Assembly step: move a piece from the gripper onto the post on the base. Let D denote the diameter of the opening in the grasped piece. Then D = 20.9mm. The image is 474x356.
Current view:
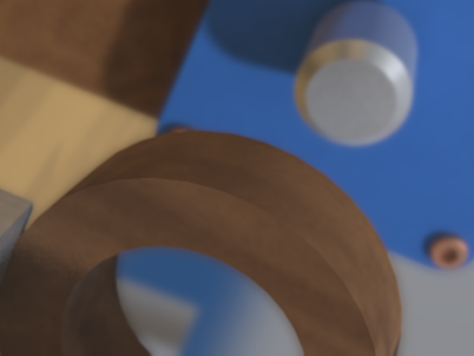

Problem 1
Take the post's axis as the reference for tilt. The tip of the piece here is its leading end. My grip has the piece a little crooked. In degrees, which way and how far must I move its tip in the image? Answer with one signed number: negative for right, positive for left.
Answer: 10°
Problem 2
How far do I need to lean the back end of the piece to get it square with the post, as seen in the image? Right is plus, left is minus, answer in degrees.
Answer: 10°
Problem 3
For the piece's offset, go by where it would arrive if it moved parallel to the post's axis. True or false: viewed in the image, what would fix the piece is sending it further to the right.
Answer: True
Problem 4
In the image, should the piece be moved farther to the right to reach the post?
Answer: Yes
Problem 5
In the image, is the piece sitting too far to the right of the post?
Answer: No
